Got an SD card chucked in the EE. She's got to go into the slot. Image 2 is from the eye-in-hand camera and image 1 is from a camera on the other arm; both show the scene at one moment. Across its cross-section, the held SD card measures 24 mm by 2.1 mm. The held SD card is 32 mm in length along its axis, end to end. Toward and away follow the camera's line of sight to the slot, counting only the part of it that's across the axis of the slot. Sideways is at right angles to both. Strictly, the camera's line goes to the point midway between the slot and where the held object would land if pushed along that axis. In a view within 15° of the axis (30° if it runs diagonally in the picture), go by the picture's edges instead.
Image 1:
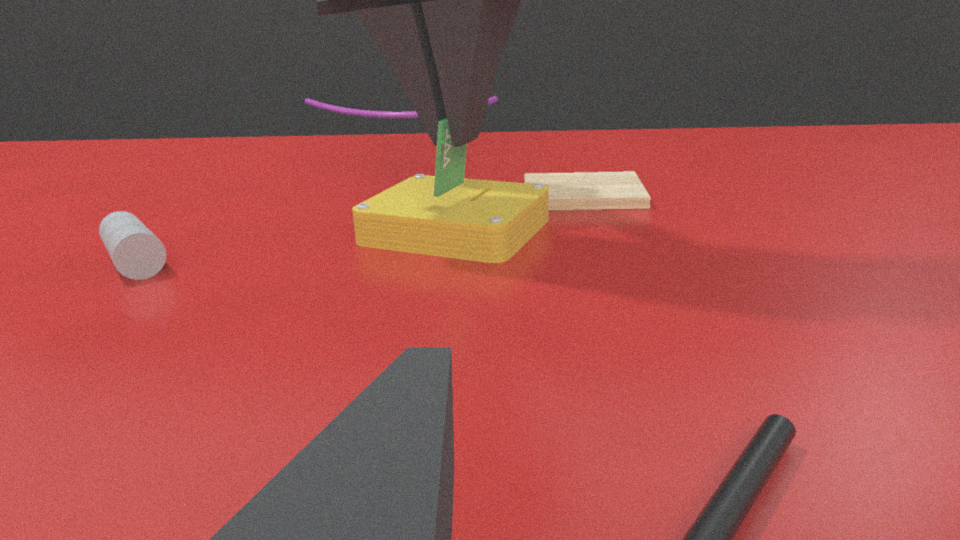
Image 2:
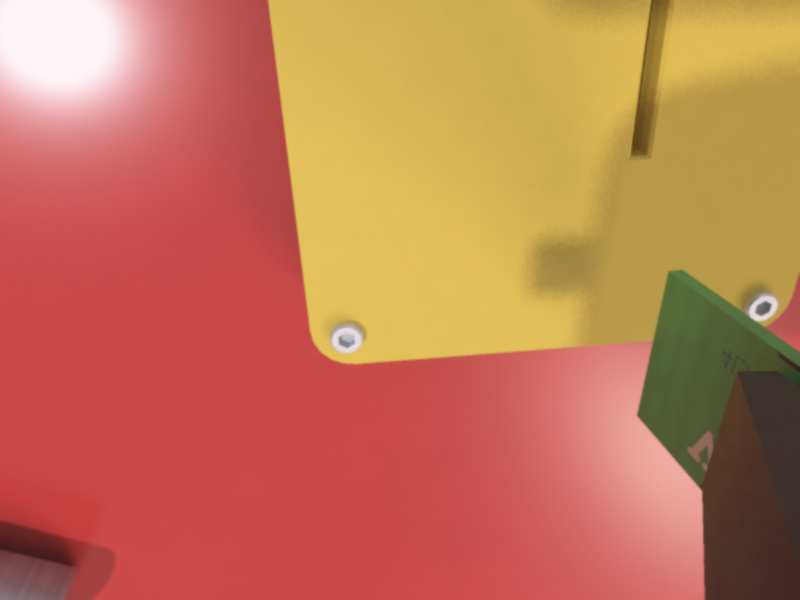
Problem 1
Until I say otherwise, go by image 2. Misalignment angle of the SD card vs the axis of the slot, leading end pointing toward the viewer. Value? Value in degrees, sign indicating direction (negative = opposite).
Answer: 6.1
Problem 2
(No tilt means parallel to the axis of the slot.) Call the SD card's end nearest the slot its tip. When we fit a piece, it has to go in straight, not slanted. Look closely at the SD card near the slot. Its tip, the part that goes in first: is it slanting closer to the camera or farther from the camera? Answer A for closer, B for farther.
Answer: A
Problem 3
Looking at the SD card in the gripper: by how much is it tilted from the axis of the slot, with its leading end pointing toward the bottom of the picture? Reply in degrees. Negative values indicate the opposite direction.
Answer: 4.9
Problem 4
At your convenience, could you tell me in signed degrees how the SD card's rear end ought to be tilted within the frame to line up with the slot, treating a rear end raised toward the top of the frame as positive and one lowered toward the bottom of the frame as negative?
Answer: -4.9°
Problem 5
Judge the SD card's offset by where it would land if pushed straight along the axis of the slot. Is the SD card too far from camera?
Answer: Yes
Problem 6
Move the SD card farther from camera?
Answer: No
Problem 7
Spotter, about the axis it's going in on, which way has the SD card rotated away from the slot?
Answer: Clockwise
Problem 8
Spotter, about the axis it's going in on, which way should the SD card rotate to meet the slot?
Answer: Counterclockwise
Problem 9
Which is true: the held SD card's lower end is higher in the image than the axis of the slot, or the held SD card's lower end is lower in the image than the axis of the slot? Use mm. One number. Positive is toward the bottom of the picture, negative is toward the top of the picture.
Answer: 28
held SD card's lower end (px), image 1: [449, 189]
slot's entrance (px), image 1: [480, 193]
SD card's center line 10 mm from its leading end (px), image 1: [450, 167]
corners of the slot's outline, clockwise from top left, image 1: [468, 200], [488, 186], [492, 187], [472, 200]
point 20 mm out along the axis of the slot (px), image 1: [479, 153]
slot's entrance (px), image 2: [652, 65]
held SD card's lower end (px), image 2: [657, 346]
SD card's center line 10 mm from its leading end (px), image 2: [701, 387]
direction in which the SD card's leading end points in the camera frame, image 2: [-0.21, -0.46, 0.86]
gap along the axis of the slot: 12 mm
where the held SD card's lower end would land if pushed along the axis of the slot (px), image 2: [624, 305]
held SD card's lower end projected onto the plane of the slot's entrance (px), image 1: [450, 215]
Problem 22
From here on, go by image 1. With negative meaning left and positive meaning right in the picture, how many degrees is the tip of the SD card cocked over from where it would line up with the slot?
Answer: -7.1°
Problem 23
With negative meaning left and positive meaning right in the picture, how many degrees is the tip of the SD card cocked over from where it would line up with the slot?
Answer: -7.1°
